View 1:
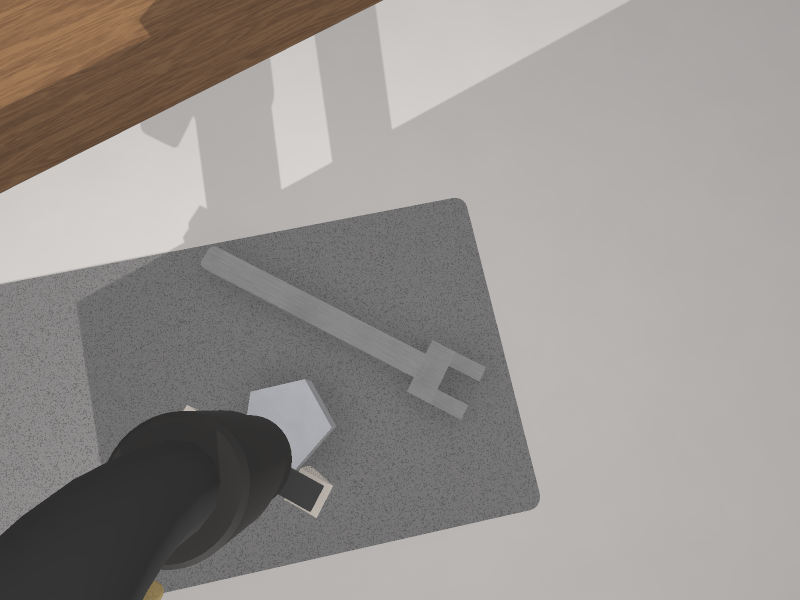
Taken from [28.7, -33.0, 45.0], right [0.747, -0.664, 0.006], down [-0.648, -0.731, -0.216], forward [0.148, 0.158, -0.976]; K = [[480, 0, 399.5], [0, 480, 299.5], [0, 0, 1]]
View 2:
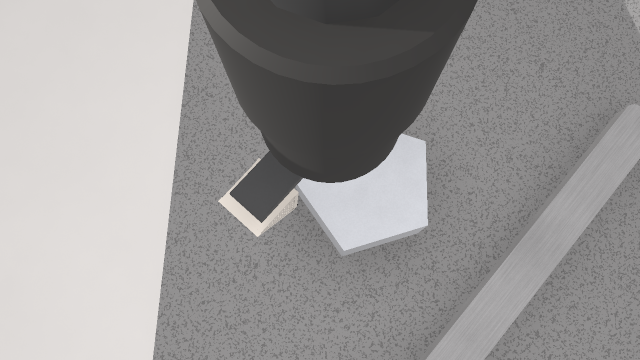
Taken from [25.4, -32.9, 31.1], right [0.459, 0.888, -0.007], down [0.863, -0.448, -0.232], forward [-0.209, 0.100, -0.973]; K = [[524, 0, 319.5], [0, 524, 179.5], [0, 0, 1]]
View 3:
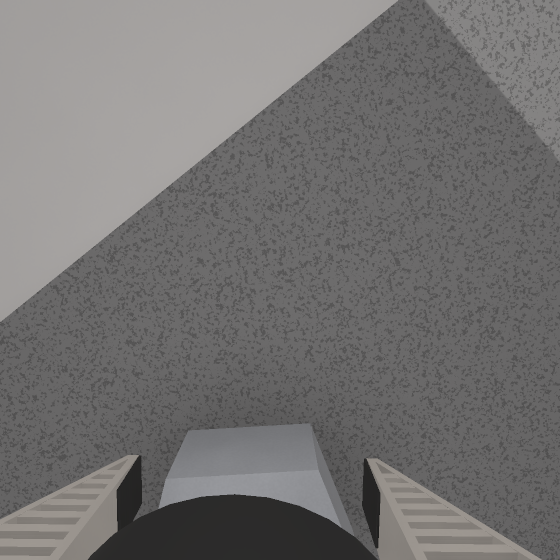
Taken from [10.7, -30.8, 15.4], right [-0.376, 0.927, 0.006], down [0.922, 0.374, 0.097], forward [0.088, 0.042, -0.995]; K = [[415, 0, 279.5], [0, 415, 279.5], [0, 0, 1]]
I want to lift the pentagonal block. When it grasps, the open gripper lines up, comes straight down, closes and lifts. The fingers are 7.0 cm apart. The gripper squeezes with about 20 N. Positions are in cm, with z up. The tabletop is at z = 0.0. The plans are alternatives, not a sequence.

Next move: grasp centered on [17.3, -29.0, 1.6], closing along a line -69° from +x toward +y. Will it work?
Yes

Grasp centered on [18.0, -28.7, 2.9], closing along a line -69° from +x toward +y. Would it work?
Yes.

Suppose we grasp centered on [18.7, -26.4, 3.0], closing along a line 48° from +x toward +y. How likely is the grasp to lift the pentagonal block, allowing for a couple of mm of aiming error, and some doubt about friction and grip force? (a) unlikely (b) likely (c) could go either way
c

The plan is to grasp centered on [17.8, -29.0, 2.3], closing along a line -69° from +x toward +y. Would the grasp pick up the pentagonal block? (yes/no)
yes

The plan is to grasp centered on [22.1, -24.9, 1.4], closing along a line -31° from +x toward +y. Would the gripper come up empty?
No.

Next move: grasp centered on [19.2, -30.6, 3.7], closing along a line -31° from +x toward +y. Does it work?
No
